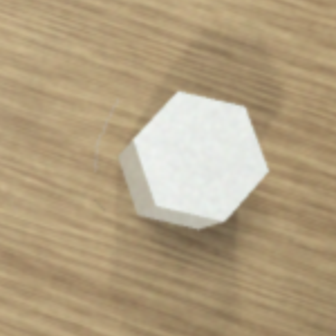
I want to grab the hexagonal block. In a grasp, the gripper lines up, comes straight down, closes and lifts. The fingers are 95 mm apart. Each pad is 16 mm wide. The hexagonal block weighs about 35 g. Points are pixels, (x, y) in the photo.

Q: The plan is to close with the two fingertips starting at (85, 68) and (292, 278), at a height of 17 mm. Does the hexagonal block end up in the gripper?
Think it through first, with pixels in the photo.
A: Way in: clear.
The fingers overlap it by 16 mm from their tips.
Width at the pads: 37 mm
Once gripped, the pads press on it head-on.
Weight: about 35 g
Center of mass: (188, 163), 3 mm horizontally from the middle of where it's gripped
The pads can hold that.
Answer: Yes
